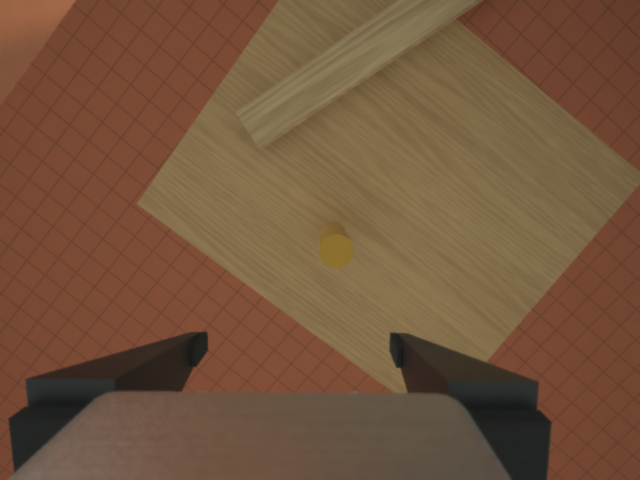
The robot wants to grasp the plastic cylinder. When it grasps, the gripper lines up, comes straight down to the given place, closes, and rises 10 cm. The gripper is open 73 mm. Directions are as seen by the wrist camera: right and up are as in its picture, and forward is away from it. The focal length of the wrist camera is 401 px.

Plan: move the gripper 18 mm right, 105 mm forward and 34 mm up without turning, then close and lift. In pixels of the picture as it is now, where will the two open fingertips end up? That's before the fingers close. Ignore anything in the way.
(279, 250) and (389, 250)

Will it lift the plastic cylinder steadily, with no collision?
Yes.

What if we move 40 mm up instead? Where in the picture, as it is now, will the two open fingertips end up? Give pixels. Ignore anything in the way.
(208, 242) and (389, 242)

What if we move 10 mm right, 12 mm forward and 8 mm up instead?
(238, 316) and (406, 316)

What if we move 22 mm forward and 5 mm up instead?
(222, 318) and (381, 319)

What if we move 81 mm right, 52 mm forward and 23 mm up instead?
(388, 273) and (525, 274)

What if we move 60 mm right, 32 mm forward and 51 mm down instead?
(350, 430) and (502, 431)

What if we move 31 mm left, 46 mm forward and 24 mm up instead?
(173, 271) and (313, 271)

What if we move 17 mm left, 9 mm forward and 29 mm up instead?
(174, 267) and (346, 267)
